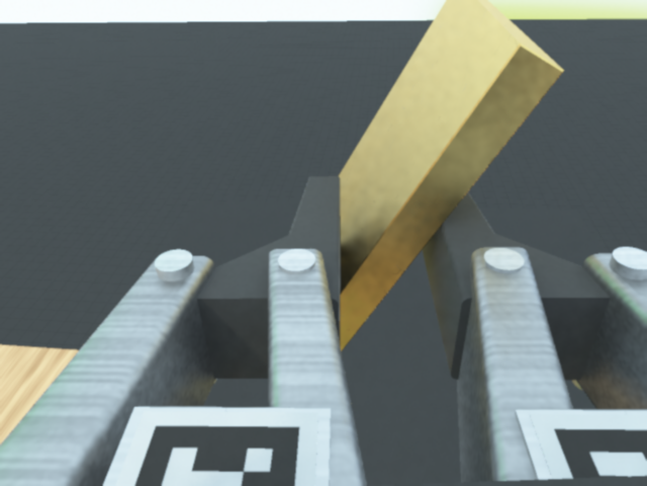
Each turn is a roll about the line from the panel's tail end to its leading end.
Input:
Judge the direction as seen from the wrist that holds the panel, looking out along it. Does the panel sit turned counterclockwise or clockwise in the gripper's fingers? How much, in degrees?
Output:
29° clockwise
